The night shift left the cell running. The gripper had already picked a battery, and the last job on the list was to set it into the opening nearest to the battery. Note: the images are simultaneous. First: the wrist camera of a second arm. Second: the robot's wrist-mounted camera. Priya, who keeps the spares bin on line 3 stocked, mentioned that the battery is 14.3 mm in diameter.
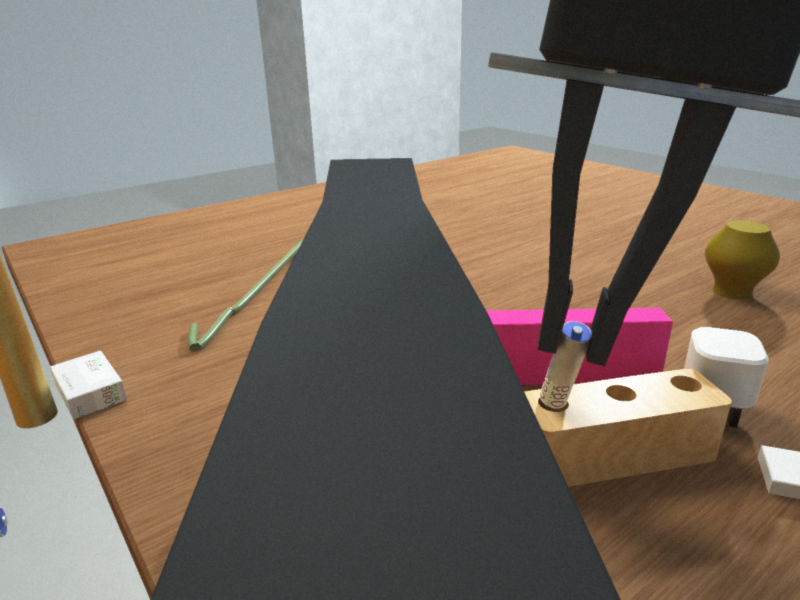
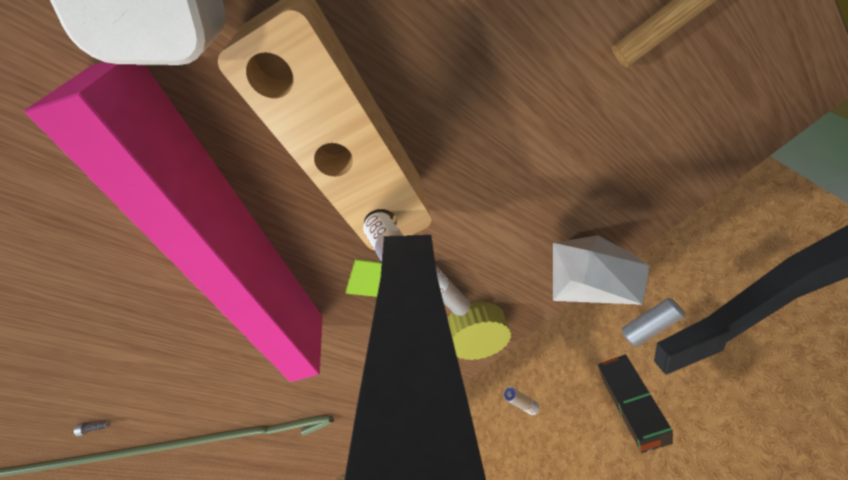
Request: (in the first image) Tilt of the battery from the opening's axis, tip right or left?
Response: left

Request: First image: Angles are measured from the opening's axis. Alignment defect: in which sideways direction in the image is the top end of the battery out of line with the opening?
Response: Right

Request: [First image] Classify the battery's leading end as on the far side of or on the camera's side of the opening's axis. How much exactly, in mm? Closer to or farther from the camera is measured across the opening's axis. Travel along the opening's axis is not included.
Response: 1 mm to the far side

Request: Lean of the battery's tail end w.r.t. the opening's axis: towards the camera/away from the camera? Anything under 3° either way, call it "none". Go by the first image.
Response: towards

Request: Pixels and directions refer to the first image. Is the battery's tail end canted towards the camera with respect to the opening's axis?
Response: yes
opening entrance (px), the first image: (553, 402)
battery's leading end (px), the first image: (553, 398)
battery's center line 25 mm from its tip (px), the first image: (564, 366)
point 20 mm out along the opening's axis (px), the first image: (556, 370)
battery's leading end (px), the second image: (377, 225)
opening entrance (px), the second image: (380, 222)
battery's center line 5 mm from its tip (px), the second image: (380, 230)
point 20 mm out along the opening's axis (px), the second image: (383, 250)
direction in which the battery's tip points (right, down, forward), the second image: [-0.39, -0.49, 0.78]
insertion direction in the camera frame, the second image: [-0.15, -0.65, 0.75]
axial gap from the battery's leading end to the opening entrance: 2 mm
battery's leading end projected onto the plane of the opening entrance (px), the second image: (377, 223)
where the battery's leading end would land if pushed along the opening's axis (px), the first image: (552, 401)
